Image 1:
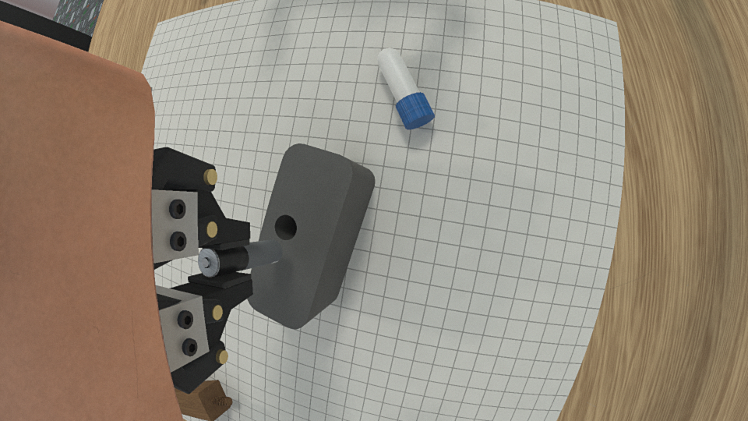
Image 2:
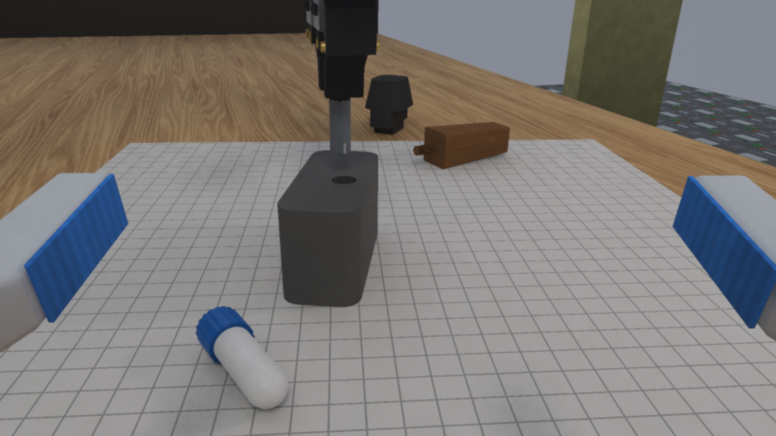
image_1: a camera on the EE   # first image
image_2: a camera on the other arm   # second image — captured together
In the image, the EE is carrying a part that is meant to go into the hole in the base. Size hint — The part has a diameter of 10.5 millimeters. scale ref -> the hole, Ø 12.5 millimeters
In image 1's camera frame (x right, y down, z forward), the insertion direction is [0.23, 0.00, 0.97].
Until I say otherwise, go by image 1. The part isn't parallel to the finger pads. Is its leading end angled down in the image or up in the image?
down
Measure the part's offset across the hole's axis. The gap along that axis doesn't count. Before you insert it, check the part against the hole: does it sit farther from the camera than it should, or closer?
Farther
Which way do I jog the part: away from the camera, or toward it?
toward
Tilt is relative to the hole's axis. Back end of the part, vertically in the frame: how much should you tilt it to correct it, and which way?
2°, down
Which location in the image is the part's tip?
(273, 251)
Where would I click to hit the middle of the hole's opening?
(285, 227)
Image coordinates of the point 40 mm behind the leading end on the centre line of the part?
(215, 261)
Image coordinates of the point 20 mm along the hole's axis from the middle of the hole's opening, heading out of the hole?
(263, 230)
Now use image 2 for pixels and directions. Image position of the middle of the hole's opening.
(343, 179)
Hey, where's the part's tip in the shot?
(340, 150)
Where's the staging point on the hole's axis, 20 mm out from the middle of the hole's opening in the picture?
(343, 140)
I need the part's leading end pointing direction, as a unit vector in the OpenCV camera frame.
[-0.02, 0.90, 0.43]
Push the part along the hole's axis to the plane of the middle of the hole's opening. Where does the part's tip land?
(340, 173)
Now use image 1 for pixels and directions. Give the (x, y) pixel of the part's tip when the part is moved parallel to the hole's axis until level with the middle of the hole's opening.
(285, 248)
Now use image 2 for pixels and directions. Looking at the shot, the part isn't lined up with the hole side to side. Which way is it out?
Left
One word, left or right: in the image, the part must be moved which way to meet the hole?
right
